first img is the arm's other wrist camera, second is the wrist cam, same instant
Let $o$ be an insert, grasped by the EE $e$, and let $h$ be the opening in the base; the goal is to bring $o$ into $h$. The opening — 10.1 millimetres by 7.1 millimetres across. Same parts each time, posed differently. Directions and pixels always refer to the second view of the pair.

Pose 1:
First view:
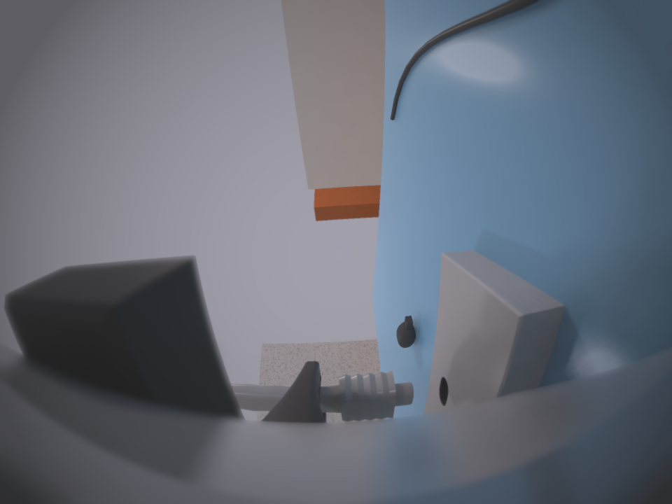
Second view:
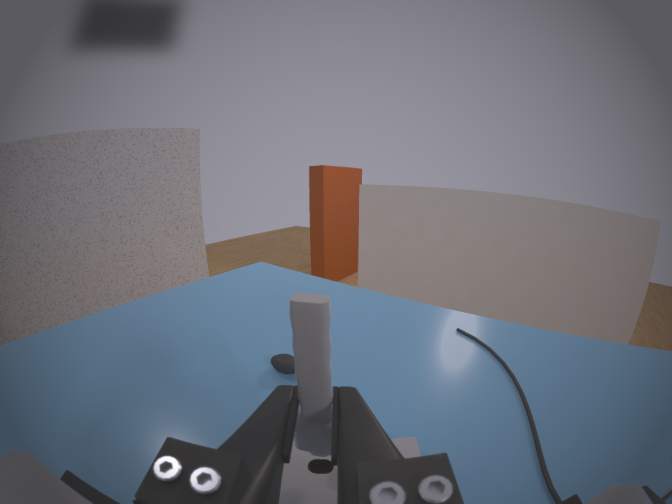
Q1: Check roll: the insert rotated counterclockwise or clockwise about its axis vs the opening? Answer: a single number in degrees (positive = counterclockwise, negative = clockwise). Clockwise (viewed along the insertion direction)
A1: -10
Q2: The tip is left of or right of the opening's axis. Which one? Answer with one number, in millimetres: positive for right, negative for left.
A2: 0
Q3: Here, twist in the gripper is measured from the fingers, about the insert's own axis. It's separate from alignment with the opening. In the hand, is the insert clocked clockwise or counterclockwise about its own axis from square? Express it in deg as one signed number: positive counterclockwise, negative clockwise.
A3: -10
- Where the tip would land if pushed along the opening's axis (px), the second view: (321, 463)

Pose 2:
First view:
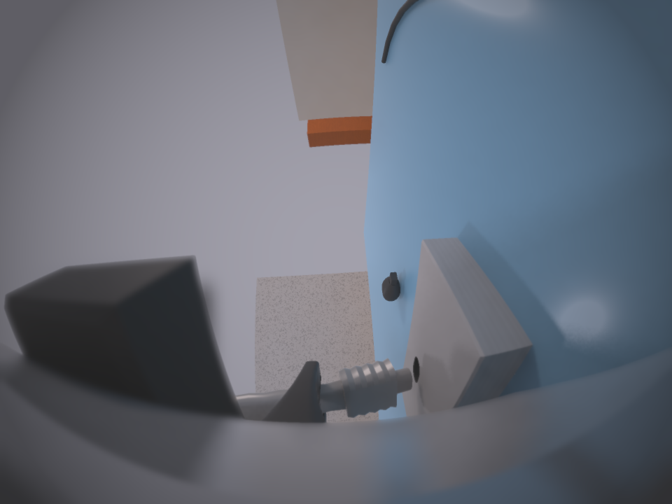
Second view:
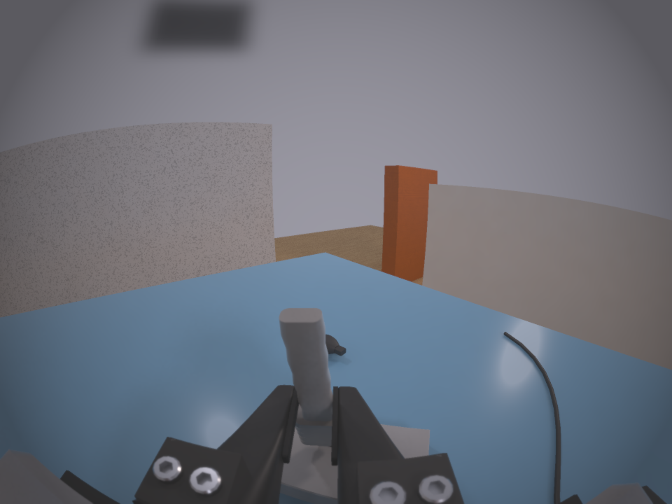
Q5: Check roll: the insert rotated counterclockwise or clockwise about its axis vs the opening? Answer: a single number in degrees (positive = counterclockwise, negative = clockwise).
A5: 15
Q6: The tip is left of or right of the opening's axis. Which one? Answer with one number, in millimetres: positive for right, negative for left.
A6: -1
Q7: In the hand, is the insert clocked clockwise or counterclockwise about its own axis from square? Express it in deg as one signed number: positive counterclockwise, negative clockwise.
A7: -1
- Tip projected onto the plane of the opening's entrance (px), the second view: (324, 444)

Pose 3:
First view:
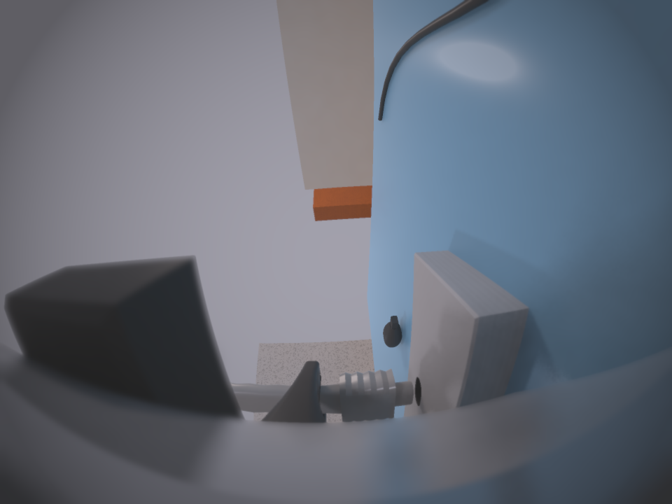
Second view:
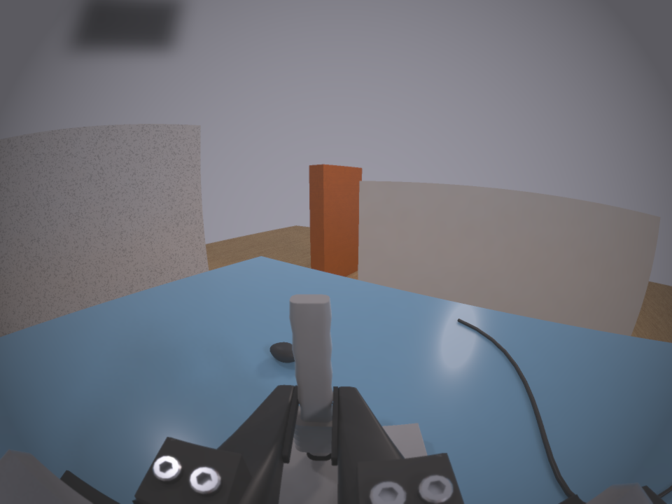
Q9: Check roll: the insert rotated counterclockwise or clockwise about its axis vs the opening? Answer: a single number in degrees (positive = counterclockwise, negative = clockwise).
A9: 0
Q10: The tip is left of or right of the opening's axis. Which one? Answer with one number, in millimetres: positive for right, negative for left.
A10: 0
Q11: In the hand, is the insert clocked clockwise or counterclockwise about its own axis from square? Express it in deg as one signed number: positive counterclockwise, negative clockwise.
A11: 0
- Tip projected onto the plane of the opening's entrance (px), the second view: (320, 453)
